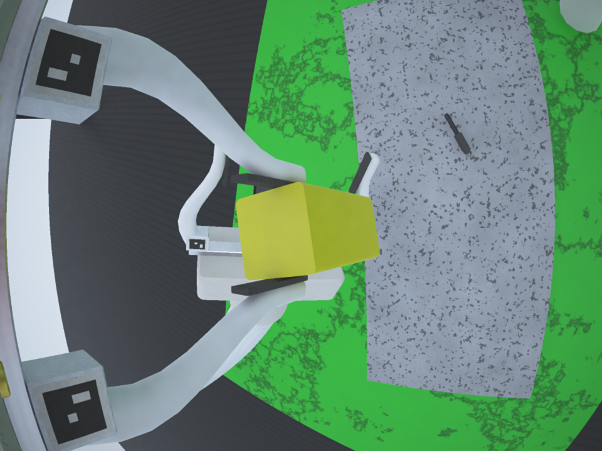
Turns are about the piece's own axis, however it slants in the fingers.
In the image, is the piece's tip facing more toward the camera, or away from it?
away
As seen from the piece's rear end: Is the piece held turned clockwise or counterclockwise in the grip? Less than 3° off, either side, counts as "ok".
counterclockwise
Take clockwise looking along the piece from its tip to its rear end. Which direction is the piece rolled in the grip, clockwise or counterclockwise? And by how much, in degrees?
9.6° clockwise
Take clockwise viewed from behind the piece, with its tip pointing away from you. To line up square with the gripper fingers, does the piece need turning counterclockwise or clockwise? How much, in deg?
9.6° clockwise
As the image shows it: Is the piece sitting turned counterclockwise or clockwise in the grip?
counterclockwise
